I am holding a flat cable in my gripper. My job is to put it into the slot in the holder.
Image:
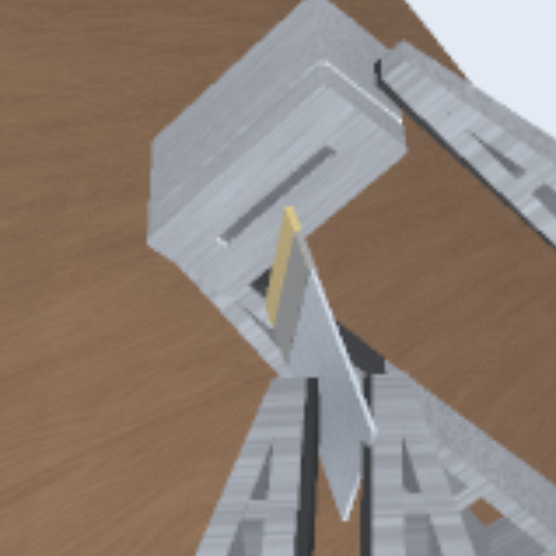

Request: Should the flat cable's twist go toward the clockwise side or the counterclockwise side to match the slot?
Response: clockwise
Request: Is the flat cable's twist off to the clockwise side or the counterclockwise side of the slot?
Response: counterclockwise
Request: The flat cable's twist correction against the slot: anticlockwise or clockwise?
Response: The twist correction is clockwise.
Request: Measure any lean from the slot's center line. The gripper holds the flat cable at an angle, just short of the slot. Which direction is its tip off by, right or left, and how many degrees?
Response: Left, 14.4 degrees
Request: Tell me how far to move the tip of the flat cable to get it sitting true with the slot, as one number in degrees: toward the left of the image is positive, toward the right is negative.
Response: -14.4°
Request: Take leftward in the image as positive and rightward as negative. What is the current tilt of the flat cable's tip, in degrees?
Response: 14.4°
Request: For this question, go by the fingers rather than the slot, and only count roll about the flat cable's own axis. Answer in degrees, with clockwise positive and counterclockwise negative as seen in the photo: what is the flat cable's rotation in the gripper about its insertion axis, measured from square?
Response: +13.2°
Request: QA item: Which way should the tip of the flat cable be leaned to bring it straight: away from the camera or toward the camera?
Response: The tip should be leaned 13.5° away from the camera.
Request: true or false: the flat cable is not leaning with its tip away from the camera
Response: true
